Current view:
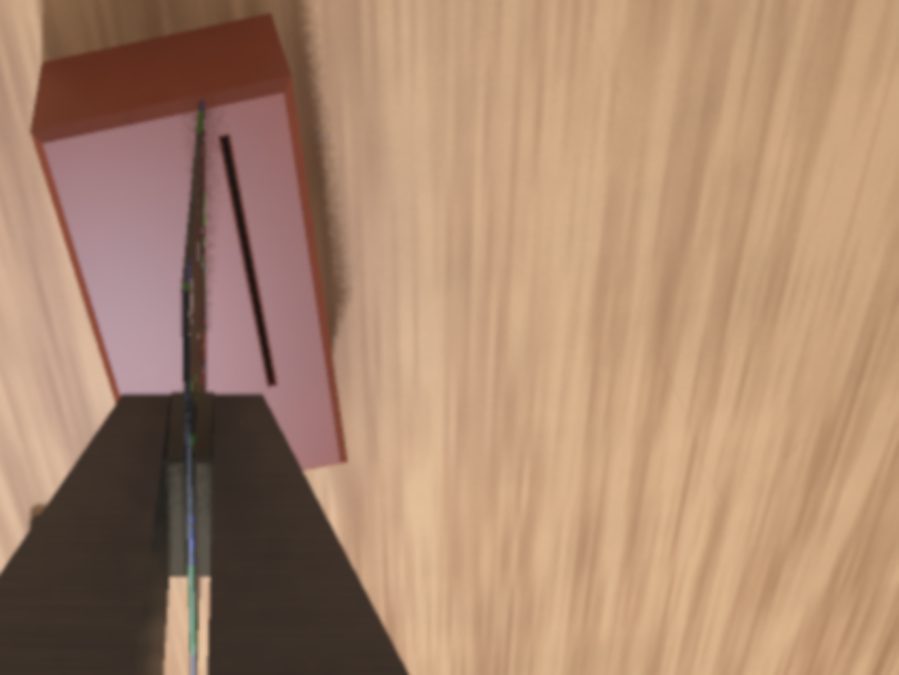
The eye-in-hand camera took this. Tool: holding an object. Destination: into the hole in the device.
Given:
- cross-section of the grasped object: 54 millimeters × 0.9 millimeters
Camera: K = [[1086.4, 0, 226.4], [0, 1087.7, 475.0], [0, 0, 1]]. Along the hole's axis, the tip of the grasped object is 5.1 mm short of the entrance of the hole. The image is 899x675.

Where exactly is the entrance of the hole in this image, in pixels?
(250, 271)
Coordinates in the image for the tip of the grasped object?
(203, 252)
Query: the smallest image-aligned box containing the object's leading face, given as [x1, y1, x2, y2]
[199, 108, 207, 378]
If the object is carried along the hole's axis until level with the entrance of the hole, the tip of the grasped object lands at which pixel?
(201, 239)
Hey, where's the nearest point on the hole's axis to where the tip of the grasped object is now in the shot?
(252, 284)
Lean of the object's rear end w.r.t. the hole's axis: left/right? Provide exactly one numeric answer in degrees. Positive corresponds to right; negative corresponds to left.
-3.0
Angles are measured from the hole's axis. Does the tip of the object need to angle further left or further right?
Further left
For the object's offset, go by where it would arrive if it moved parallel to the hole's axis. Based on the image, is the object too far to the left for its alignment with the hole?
Yes
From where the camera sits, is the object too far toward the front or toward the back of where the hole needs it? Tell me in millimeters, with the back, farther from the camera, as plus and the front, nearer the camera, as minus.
-8.2 mm
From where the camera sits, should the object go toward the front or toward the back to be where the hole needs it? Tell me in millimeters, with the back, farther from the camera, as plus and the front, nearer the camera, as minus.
+8.2 mm
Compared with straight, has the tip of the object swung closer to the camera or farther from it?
farther
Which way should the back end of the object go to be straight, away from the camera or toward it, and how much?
Away from the camera, 8.9 degrees.
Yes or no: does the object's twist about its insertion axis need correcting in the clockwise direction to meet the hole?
No
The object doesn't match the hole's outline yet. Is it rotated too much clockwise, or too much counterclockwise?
It's rotated too much clockwise.
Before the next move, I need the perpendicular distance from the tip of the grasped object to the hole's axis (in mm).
11.6 mm
